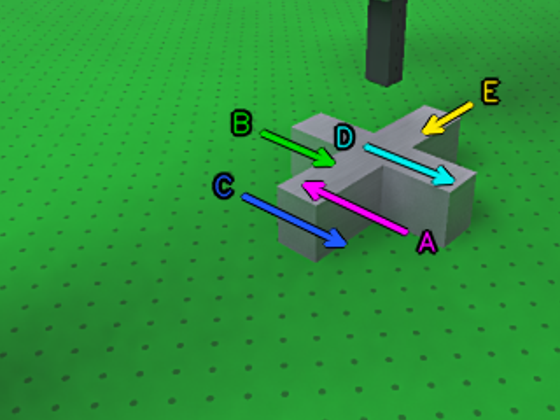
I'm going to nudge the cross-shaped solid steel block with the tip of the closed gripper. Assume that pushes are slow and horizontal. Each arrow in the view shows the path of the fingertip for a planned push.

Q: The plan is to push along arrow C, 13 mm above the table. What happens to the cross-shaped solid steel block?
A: It slides, and turns counterclockwise by about 35° (seen from above).

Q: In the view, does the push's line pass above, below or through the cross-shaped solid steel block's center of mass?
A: Below it

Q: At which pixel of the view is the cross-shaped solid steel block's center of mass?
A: (376, 174)

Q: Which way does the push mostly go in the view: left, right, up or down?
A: right

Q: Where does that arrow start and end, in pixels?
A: From (244, 196) to (342, 243)
